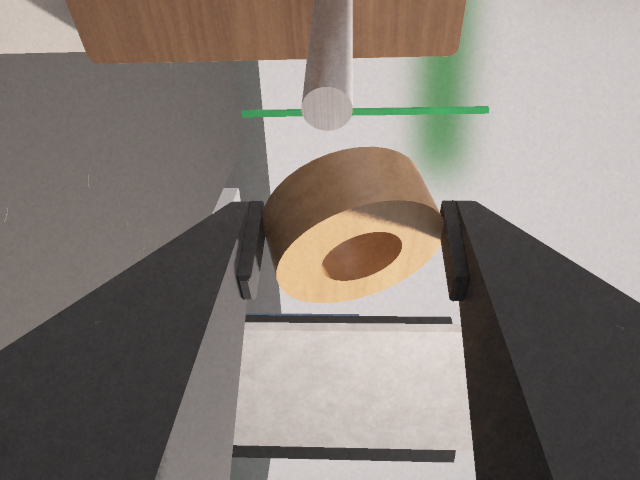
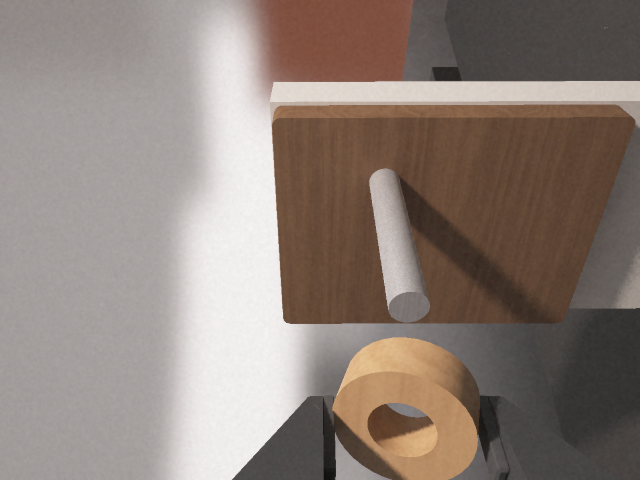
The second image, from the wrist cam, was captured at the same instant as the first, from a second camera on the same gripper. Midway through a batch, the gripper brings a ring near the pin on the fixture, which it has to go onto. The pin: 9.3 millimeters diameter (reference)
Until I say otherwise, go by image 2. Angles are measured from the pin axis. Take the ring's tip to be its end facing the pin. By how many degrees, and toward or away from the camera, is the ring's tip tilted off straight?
12.9 degrees, away from the camera.

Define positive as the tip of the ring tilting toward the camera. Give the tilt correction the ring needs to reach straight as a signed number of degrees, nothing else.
12.9

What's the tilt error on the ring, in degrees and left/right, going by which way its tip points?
14.8° right

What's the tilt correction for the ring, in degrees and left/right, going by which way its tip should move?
14.8° left

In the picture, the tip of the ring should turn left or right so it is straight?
left

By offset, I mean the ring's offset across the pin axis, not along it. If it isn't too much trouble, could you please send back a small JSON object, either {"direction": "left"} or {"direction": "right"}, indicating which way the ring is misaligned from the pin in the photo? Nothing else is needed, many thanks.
{"direction": "left"}

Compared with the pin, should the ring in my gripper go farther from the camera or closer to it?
It should go farther from the camera.

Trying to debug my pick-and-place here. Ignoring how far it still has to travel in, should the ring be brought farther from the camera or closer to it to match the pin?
Farther

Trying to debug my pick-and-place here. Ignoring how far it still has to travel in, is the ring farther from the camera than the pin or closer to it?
Closer
